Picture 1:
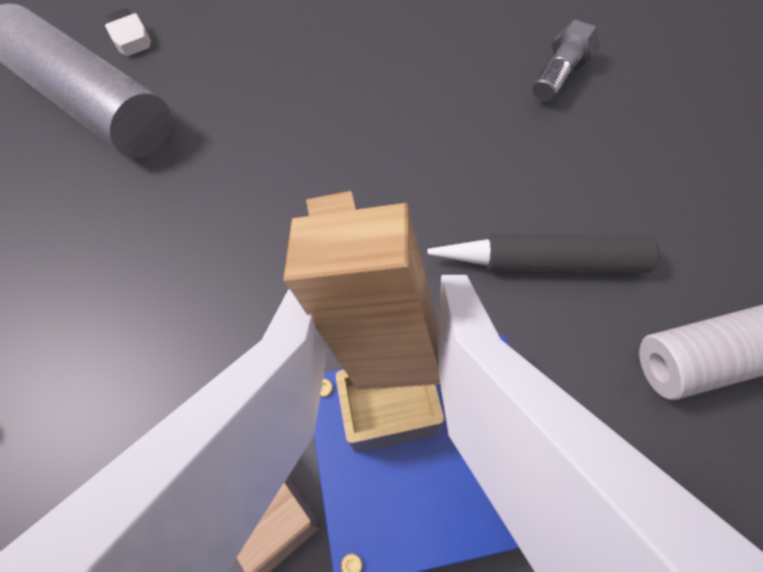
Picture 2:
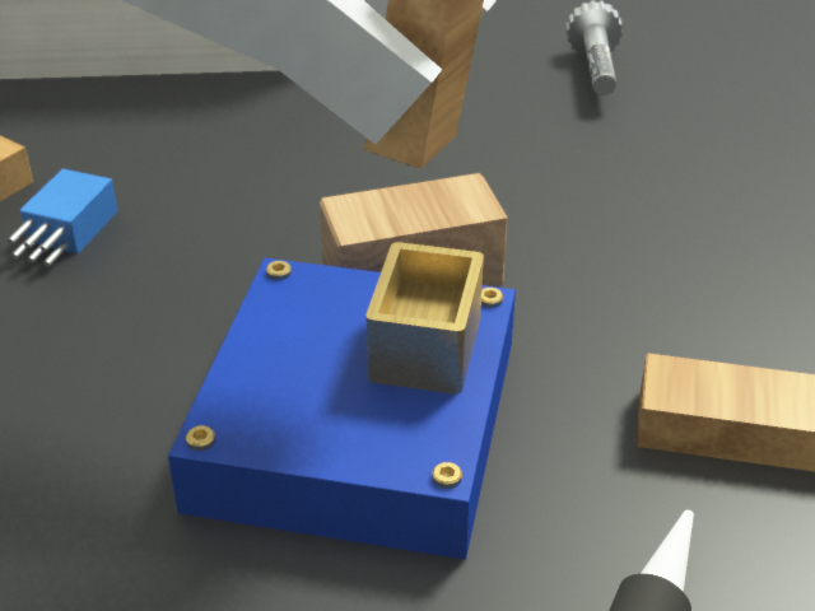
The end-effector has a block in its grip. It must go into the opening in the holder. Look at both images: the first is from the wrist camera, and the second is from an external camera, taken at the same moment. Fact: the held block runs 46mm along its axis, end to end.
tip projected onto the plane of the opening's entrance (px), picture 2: (410, 291)
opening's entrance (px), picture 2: (426, 284)
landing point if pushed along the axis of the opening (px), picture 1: (400, 404)
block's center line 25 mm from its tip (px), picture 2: (432, 26)
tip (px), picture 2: (410, 144)
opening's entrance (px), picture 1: (388, 396)

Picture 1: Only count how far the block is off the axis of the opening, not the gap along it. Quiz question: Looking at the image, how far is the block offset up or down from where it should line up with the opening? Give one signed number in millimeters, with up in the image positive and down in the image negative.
-2.4 mm

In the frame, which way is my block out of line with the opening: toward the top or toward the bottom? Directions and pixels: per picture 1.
bottom
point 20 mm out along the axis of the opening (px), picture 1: (386, 376)
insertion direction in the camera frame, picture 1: [0.04, 0.46, 0.89]
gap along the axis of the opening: 38.0 mm
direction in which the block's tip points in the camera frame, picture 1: [0.21, 0.54, 0.82]
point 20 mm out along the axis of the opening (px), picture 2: (427, 210)

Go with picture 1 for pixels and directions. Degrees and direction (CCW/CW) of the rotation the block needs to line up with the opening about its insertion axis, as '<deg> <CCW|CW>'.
12 CCW

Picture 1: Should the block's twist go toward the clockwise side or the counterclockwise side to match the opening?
counterclockwise
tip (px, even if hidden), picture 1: (400, 362)

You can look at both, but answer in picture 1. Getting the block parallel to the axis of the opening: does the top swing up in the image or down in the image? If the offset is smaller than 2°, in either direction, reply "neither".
down
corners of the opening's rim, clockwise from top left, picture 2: (400, 248), (472, 257), (454, 323), (377, 313)

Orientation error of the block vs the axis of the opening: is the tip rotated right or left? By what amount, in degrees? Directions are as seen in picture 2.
left, 9°

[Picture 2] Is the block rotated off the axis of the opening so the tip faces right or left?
left
